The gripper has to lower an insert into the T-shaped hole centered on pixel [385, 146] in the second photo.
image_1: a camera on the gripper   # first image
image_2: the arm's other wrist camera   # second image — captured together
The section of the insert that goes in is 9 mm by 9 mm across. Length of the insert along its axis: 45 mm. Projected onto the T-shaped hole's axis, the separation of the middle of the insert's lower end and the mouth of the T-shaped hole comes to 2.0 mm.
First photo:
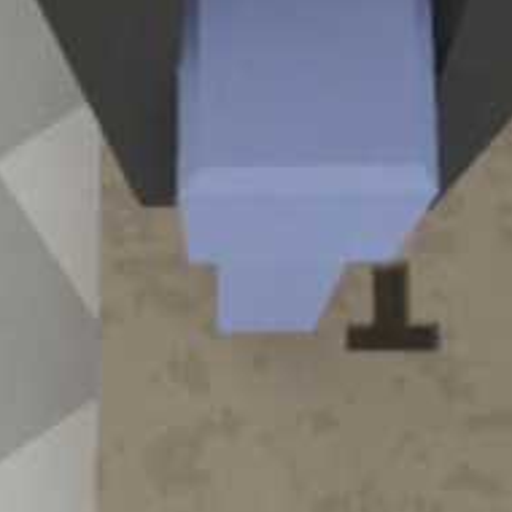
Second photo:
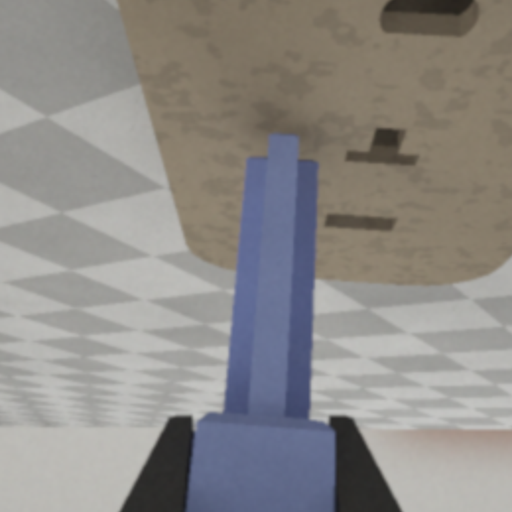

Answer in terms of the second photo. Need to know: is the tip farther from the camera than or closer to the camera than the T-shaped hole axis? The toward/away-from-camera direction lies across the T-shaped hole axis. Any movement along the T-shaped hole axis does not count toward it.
Closer
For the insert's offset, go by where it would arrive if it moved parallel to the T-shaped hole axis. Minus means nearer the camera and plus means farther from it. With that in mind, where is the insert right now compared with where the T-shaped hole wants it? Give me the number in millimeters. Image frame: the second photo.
-2.5 mm
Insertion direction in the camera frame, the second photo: [0.07, -0.86, 0.50]
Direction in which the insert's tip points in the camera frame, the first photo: [0.03, 0.14, 0.99]
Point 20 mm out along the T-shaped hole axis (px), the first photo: (439, 248)
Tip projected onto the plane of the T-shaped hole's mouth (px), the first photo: (263, 292)
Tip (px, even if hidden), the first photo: (264, 287)
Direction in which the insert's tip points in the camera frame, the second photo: [0.07, -0.86, 0.50]
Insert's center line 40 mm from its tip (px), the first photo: (298, 109)
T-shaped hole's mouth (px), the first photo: (391, 305)
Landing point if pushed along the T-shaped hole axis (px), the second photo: (284, 134)
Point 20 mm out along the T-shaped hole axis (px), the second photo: (389, 305)
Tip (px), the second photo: (283, 149)
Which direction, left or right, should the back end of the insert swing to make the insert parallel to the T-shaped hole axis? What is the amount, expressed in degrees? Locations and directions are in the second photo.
0°
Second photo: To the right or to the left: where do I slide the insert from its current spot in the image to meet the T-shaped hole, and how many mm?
To the right, 12.6 mm
